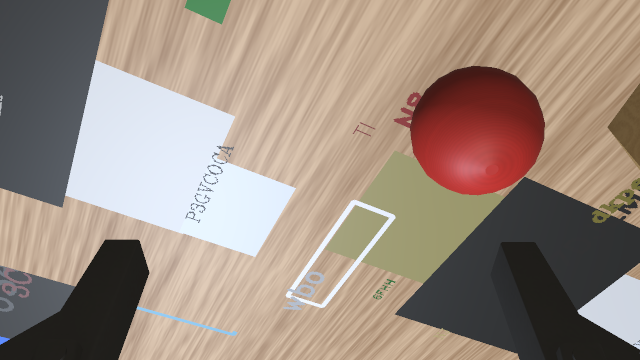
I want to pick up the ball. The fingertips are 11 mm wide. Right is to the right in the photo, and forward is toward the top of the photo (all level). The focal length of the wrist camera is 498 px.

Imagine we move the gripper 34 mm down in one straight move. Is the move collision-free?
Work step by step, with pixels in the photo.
Path of the gripper's tip: (319, 258) to (320, 164)
Height above the table: 57 mm to 22 mm
After 24 mm, a finger hits the ball at (489, 175).
Answer: No.

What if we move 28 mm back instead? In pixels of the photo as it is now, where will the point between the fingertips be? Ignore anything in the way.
(319, 334)
